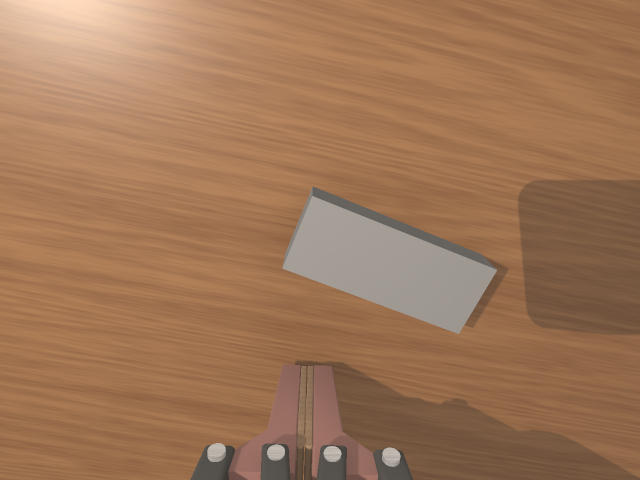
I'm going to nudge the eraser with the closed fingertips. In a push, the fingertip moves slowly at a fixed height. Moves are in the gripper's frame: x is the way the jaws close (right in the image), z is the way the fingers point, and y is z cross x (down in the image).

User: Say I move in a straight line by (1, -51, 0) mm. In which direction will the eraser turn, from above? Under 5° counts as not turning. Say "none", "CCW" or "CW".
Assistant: CW

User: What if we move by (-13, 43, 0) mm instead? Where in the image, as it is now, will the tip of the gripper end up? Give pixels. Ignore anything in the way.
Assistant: (269, 471)

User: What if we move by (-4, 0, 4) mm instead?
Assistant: (296, 373)

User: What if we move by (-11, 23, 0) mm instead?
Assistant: (274, 432)

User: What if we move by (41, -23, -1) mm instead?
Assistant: (431, 329)

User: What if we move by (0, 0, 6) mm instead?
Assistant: (307, 370)
